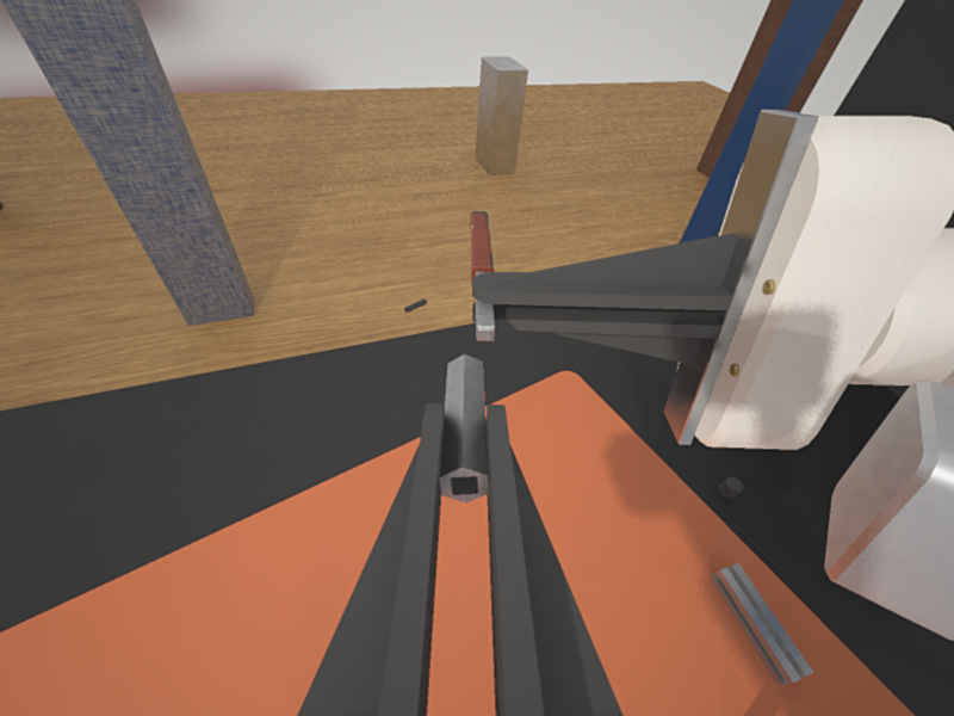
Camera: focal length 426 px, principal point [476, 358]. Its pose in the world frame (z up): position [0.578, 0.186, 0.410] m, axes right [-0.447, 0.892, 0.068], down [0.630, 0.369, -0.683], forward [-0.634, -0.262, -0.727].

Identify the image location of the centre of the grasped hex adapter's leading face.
[466, 370]
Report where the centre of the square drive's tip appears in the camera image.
[485, 335]
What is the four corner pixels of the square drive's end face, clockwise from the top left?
[478, 328], [493, 329], [492, 341], [478, 341]
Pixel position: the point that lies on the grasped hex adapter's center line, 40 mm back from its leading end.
[464, 459]
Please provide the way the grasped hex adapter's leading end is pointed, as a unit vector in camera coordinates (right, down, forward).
[-0.01, -0.56, 0.83]
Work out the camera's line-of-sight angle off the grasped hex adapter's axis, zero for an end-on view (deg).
36.0 degrees
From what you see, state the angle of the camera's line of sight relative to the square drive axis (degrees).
31.4 degrees
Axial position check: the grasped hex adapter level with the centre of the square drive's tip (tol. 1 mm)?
No
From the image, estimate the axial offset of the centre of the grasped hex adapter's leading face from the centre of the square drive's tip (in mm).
10.4 mm
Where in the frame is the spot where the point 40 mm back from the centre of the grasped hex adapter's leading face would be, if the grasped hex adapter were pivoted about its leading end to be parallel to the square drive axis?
[464, 459]
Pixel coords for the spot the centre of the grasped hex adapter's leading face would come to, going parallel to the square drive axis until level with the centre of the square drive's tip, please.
[466, 353]
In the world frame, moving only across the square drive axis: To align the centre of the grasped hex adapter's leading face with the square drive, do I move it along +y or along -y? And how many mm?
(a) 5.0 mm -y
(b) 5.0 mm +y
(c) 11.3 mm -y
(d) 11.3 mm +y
b
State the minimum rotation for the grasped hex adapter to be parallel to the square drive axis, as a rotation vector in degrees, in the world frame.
[0, 0, 0]
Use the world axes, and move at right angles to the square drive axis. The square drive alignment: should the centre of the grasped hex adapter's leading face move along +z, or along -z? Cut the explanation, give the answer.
+z
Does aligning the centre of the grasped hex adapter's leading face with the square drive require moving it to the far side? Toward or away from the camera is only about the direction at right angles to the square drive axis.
No
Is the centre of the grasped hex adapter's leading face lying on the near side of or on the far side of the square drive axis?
Far side
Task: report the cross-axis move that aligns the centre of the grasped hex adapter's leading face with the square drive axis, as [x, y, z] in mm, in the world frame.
[-4.4, 5.0, 7.8]
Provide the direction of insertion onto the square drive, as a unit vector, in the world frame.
[-0.87, -0.44, -0.22]
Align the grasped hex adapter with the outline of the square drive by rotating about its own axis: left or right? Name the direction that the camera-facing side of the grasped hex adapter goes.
Right
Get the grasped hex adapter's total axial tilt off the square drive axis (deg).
0.0 degrees
